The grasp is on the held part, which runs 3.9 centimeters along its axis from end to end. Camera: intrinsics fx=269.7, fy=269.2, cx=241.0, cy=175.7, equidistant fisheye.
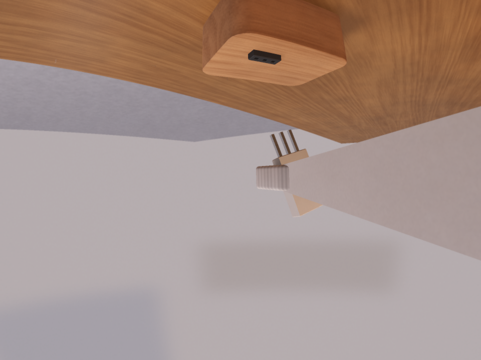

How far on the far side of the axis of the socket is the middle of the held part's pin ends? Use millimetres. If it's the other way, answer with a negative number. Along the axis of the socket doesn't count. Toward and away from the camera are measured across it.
-10.0
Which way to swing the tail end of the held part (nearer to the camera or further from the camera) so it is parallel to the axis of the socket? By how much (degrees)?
Further, 2.0°
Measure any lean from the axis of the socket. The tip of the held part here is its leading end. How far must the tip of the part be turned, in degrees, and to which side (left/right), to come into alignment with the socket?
18.7 degrees, right
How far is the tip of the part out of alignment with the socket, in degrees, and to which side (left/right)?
18.7 degrees, left
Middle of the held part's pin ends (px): (280, 132)
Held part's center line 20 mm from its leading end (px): (296, 172)
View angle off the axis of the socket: 66.2°
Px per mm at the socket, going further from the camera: 0.7
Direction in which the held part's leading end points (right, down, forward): [-0.34, -0.94, 0.06]
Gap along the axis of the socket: 41.0 mm
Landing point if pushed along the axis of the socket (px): (275, 52)
